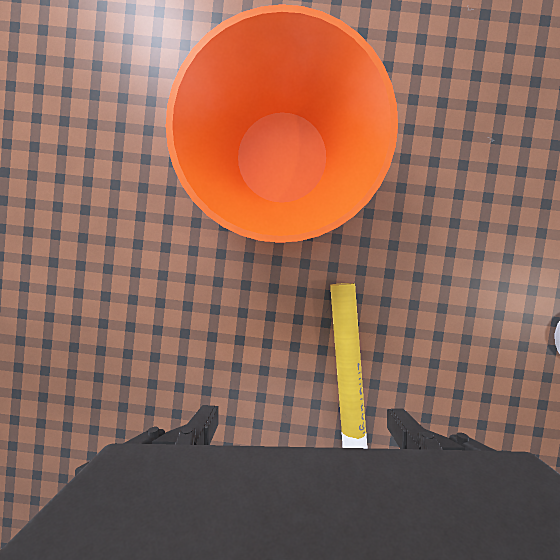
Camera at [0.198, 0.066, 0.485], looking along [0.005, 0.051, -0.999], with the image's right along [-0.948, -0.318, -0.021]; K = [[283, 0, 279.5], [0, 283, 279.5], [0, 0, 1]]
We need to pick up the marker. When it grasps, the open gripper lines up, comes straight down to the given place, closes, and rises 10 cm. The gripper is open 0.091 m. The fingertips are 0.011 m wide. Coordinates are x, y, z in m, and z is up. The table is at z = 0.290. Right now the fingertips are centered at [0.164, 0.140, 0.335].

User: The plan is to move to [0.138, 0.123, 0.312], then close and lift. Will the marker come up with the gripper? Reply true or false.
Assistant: false

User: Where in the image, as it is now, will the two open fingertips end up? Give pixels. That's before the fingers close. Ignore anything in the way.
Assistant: [274, 383] and [422, 386]

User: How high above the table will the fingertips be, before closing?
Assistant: 0.022 m

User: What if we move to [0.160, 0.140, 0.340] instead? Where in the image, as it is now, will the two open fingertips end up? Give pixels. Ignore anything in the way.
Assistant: [223, 423] and [398, 426]
